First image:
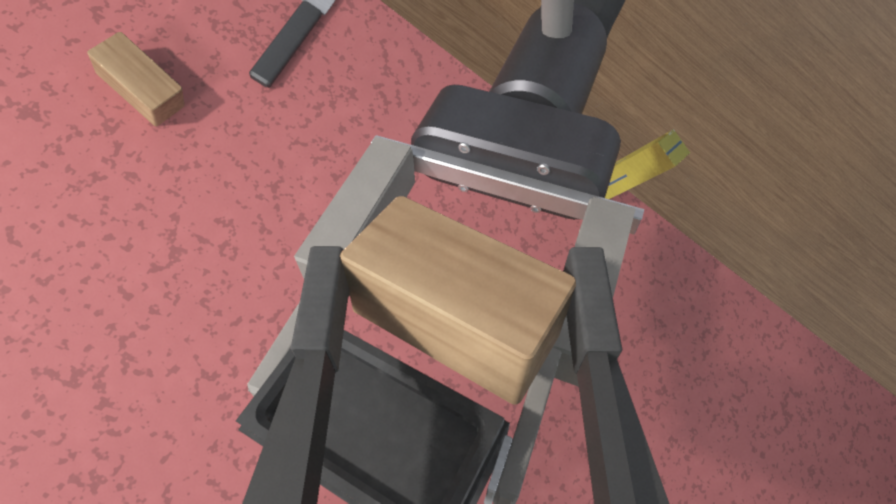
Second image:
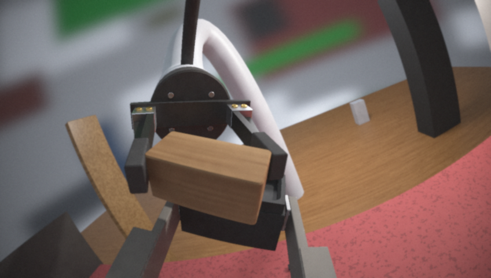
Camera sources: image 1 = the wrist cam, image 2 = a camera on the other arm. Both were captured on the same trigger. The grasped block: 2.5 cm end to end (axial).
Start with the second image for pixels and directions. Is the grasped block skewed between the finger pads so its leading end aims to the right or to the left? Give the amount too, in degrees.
Right, 1°
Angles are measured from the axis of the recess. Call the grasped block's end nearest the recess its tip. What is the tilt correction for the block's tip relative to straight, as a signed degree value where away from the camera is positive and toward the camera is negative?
-8°
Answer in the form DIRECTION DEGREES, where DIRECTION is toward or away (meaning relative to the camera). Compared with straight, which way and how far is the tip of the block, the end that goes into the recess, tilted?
away 8
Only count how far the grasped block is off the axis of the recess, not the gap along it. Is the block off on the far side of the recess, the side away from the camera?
No
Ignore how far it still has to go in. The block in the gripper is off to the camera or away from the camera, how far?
To the camera, 31 mm.
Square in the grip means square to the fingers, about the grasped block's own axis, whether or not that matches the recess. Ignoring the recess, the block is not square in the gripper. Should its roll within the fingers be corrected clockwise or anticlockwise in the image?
Anticlockwise
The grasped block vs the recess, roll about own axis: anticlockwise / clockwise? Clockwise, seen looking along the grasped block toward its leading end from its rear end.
Clockwise
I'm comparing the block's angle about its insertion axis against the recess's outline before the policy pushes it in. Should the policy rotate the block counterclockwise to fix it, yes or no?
Yes.
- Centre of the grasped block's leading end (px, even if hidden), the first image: x=454, y=321
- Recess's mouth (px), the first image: x=368, y=419
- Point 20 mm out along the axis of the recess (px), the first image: x=354, y=398
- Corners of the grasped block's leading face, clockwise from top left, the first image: x=404, y=252, x=558, y=332, x=516, y=405, x=353, y=310
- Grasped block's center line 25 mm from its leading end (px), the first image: x=456, y=267
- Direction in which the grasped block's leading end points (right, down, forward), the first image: [-0.01, 0.64, 0.77]
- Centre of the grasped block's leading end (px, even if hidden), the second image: x=208, y=194
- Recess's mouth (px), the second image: x=237, y=180
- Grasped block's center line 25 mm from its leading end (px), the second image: x=208, y=153
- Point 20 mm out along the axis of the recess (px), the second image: x=239, y=152
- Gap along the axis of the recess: 9 mm
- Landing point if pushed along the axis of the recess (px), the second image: x=208, y=207
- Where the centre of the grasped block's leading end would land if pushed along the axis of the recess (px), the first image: x=455, y=333
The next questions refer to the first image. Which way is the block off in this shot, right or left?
It's off to the right.
